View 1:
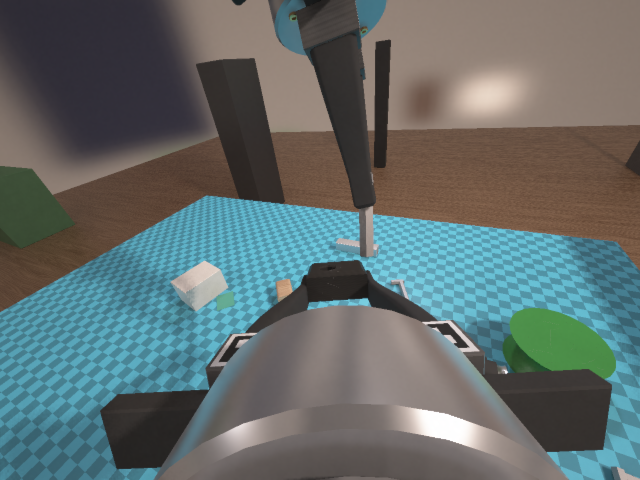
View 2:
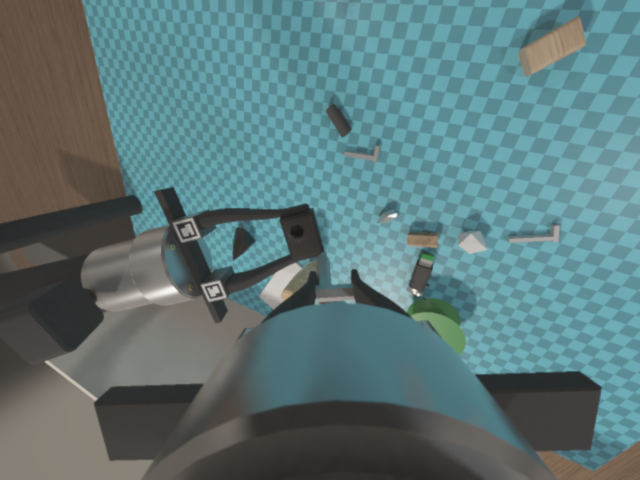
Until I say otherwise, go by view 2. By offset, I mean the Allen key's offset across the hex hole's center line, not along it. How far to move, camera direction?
18.9 mm toward the camera.
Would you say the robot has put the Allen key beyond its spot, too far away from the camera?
Yes
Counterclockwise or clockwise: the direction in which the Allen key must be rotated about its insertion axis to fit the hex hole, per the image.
counterclockwise
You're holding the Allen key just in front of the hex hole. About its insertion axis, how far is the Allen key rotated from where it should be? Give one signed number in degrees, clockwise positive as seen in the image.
+10.6°
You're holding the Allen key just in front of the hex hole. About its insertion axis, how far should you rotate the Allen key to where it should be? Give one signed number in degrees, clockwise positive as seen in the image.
-10.6°
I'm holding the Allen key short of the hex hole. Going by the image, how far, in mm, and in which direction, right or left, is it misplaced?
21.0 mm, right
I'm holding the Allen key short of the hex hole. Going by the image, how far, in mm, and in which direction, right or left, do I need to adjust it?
21.0 mm, left
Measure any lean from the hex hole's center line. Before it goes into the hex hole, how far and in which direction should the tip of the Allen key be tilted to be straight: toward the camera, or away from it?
2.3° away from the camera
